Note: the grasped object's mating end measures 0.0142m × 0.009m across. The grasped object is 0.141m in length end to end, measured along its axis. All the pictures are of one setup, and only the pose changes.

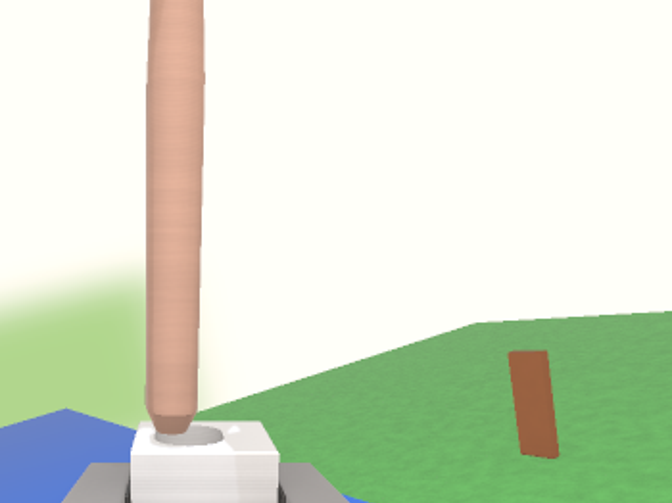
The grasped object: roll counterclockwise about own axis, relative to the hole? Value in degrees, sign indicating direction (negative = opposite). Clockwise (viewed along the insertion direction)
6
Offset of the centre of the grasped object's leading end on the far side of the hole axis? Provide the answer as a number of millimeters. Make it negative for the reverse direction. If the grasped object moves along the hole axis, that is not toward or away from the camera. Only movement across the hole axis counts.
-5
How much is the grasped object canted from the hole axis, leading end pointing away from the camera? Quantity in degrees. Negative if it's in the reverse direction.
1
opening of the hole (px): [188, 434]
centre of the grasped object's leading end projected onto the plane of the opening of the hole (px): [170, 440]

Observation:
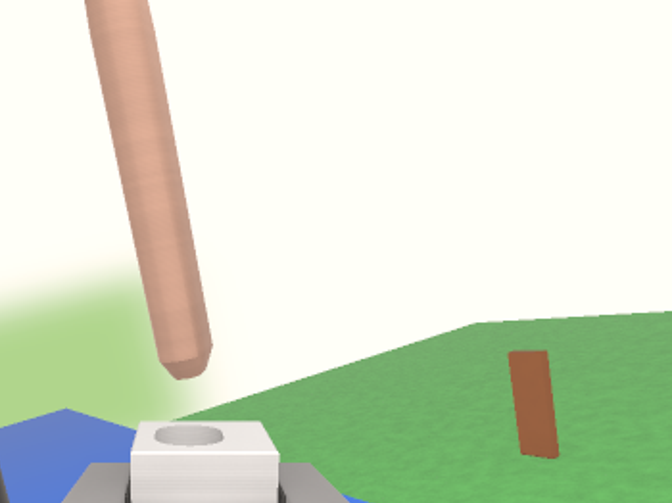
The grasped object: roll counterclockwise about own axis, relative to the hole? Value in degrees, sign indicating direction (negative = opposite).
-16
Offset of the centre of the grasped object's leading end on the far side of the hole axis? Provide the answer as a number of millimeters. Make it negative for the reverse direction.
2
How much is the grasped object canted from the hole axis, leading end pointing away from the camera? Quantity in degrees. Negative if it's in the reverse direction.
4
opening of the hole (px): [188, 434]
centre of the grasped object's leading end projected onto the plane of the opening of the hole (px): [190, 432]
